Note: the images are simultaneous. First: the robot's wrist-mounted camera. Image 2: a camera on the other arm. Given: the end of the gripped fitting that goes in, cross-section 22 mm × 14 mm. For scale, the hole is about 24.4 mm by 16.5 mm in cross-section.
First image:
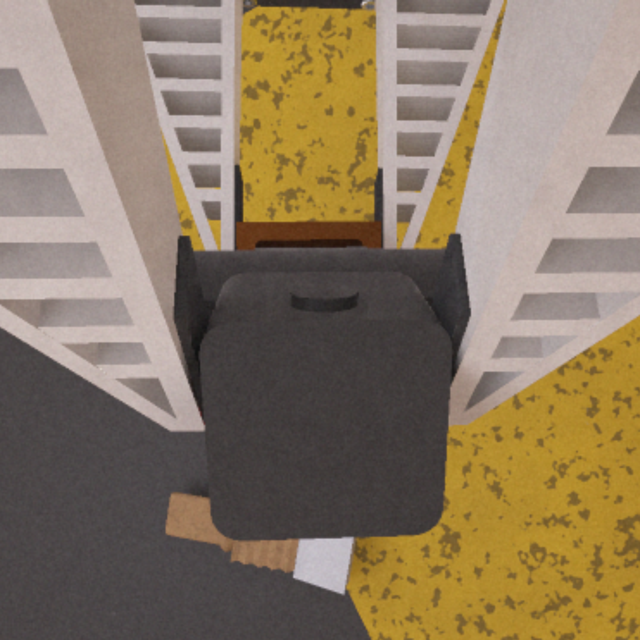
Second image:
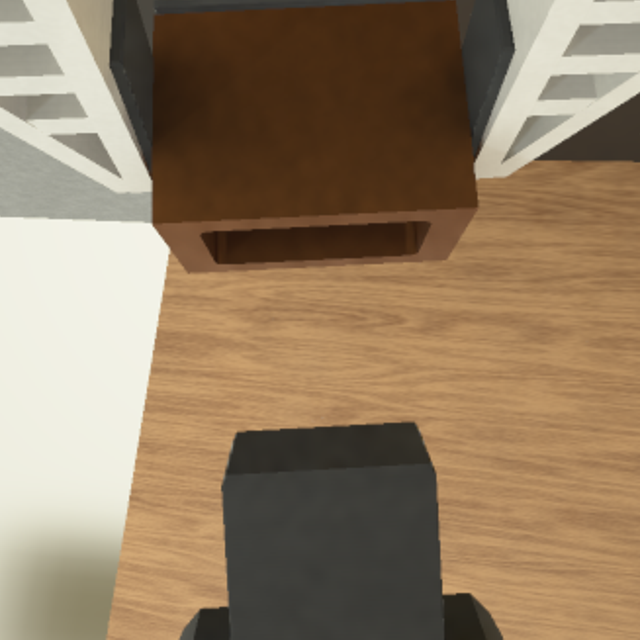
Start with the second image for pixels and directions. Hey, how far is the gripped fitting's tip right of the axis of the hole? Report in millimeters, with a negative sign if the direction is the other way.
0.0
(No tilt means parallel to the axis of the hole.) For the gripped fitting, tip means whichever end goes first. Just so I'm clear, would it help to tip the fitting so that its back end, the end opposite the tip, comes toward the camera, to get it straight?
Yes
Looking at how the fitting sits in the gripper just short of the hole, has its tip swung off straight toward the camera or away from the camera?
Its tip has swung 20.2° toward the camera.
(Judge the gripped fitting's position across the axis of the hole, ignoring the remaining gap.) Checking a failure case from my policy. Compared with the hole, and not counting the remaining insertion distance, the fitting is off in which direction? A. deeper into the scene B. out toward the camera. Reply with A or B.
A
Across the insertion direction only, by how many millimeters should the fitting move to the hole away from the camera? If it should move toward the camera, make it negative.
-4.3 mm
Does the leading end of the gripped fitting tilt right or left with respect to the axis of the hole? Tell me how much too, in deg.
0.2° left
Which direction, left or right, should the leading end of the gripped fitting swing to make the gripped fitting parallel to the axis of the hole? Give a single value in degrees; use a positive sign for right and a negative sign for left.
0.2
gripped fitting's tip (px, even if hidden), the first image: (311, 282)
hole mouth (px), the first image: (310, 276)
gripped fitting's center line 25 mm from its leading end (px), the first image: (315, 314)
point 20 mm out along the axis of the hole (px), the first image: (310, 261)
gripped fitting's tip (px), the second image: (327, 446)
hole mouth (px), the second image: (316, 244)
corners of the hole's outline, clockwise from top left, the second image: (198, 232), (433, 220), (417, 255), (216, 265)
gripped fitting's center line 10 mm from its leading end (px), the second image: (331, 536)
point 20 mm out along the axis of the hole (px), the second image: (325, 429)
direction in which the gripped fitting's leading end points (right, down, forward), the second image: [-0.05, -1.00, -0.04]
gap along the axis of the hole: 21.7 mm
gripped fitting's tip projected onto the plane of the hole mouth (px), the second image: (317, 252)
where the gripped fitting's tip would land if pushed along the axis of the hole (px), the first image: (310, 295)
